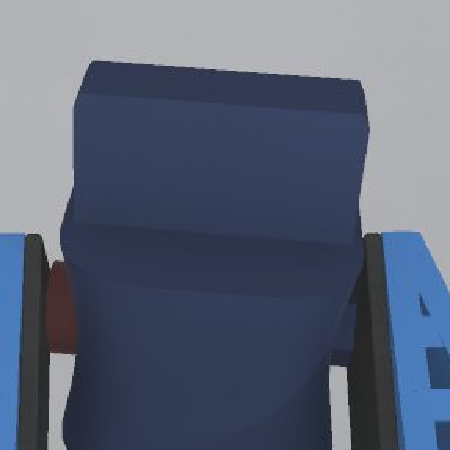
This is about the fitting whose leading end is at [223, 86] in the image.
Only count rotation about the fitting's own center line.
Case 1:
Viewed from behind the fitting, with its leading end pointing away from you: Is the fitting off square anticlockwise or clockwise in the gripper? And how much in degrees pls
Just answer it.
anticlockwise, 6.6 deg

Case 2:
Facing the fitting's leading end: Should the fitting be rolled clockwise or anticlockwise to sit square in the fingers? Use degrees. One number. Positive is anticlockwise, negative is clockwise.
6.6
